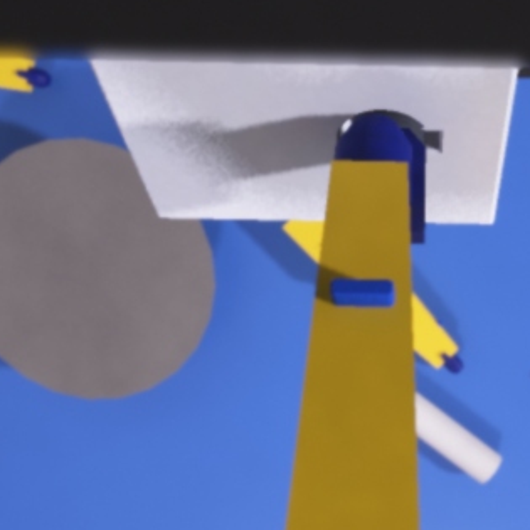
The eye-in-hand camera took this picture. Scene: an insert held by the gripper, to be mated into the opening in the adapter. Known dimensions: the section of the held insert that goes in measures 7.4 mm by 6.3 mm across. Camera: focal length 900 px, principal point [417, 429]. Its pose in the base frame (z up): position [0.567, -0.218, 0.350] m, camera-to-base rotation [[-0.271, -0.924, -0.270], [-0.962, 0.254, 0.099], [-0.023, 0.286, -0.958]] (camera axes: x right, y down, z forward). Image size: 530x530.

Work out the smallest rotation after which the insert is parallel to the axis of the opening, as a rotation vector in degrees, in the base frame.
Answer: [0, 0, 0]

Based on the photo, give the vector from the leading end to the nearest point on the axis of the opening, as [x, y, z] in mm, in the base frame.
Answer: [-1.0, -0.4, -1.2]

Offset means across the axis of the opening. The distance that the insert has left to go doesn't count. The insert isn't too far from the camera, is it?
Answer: No, it isn't.

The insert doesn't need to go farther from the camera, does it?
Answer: Yes, it does.

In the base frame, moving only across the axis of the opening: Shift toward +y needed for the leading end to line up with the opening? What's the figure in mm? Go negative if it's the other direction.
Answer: -0.4
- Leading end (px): [374, 131]
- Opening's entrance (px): [383, 141]
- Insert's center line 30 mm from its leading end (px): [361, 484]
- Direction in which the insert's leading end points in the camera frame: [0.01, -0.94, 0.35]
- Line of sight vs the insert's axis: 51°

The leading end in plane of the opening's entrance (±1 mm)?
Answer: Yes
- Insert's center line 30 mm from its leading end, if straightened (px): [361, 484]
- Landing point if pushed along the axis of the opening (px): [374, 129]
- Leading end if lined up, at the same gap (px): [383, 143]
